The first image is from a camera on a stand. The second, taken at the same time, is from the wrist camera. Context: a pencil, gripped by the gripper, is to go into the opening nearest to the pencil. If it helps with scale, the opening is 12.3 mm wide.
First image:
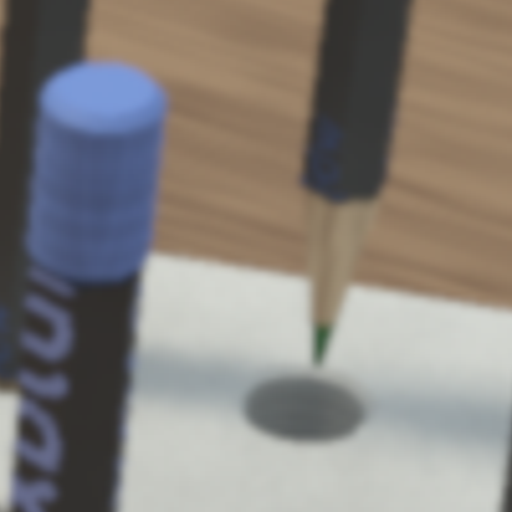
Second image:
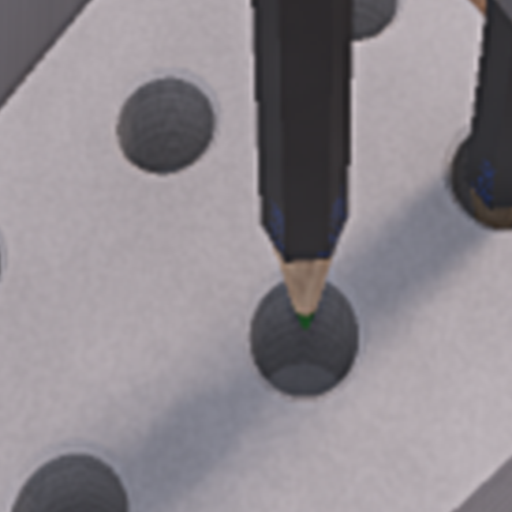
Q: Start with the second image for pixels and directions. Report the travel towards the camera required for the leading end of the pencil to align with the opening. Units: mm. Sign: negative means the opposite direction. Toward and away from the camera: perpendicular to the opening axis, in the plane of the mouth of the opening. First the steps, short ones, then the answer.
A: The second image: lower end at (305, 325), opening at (304, 331)
The first image: lower end at (317, 363), opening at (304, 403)
Let g be the gap along the axis, d the offset away from the second image's camera, and s the offset to the right in the second image
s ≈ 0.1 mm
In the second image it looks 0.5 mm out along the axis: 0.41 g + 0.91 d = 0.5
In the first image it looks 4.1 mm out along the axis: 0.83 g - 0.4 d + 0.39 s = 4.1
Solving: g = 4.2 mm, d = -1.4 mm
=> -1.4
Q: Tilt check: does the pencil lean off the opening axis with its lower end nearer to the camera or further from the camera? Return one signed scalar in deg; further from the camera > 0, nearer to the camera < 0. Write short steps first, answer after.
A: If it were straight, the pencil would be seen about 24° from end-on
It's seen about 24° from end-on
Its top leans 24 - 24 = 0°
=> 0
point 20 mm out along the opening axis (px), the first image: (325, 233)
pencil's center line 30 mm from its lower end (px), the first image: (354, 106)
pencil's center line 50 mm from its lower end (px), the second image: (303, 52)
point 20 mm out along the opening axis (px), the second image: (306, 235)
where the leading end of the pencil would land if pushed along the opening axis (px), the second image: (305, 344)
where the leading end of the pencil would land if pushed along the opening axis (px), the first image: (313, 398)
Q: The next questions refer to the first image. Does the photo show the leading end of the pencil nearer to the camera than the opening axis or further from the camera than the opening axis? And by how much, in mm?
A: further, 1.0 mm
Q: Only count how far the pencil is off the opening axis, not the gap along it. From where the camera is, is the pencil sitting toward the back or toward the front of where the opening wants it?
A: back
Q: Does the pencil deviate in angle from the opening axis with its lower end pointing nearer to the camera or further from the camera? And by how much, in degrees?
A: further, 1 deg
